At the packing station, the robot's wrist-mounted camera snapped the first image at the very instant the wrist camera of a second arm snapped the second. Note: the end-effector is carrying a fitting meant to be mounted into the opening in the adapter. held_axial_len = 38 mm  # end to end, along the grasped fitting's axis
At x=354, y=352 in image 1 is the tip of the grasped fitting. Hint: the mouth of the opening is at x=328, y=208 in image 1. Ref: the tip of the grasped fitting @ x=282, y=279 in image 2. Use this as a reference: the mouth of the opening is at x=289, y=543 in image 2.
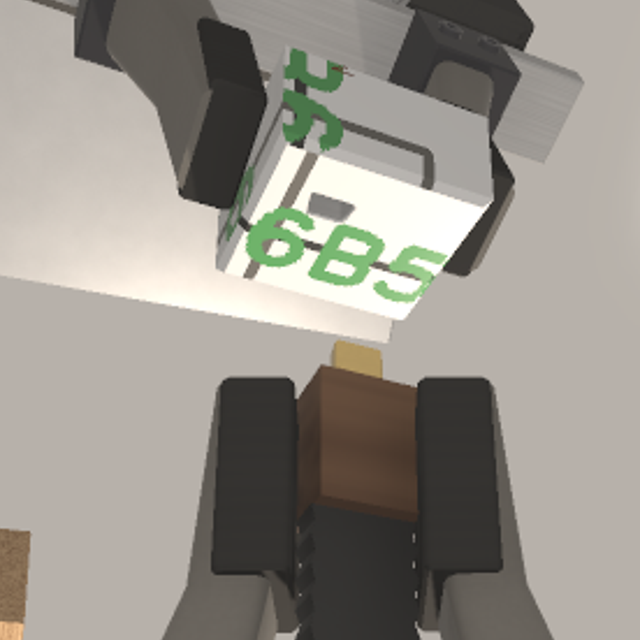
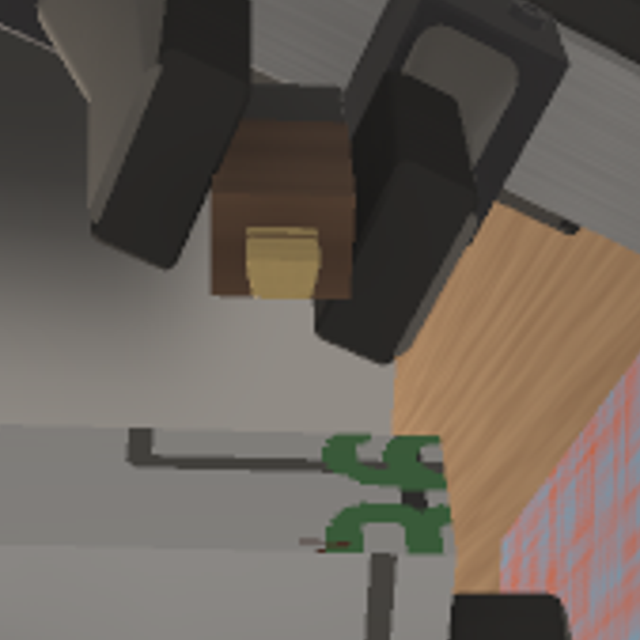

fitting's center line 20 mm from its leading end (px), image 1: x=356, y=501
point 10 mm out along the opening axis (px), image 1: x=328, y=267
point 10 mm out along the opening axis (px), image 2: x=288, y=471
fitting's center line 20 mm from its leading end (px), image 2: x=279, y=181
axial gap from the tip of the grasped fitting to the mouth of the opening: 28.0 mm
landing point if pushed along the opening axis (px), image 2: x=285, y=454
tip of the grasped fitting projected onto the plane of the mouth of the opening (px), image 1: x=353, y=173
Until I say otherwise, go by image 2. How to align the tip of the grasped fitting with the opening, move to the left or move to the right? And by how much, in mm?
right, 0.2 mm
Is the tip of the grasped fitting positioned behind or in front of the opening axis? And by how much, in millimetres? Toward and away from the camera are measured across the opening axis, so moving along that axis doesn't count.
in front, 7.2 mm
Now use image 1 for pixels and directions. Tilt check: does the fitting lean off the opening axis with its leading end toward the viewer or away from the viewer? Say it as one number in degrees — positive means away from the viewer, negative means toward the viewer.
-0.2
